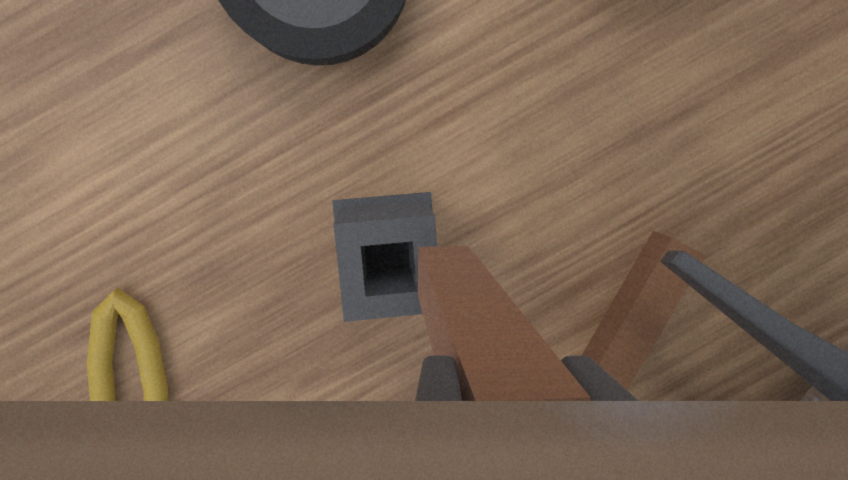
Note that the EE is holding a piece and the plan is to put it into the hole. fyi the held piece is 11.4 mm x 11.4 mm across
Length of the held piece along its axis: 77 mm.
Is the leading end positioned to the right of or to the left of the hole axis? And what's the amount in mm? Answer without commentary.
12.1 mm right
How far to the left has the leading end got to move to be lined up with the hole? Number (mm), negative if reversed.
12.1
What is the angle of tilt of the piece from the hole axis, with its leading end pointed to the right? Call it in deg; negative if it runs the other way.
0
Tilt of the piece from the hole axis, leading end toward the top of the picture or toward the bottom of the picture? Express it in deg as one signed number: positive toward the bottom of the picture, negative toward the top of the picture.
0
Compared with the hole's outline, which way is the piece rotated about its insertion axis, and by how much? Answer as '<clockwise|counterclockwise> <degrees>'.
clockwise 4
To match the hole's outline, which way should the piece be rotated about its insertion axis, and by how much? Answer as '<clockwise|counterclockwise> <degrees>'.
counterclockwise 4
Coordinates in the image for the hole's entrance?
(388, 269)
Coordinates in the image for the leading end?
(443, 271)
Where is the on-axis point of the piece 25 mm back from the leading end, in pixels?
(458, 302)
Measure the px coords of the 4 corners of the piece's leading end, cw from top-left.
(418, 246), (468, 246), (467, 294), (418, 296)
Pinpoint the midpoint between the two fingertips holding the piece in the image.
(506, 384)
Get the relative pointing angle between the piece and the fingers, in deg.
5
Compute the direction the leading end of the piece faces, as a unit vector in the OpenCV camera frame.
[-0.08, -0.18, 0.98]
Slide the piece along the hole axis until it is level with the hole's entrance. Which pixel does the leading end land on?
(441, 268)
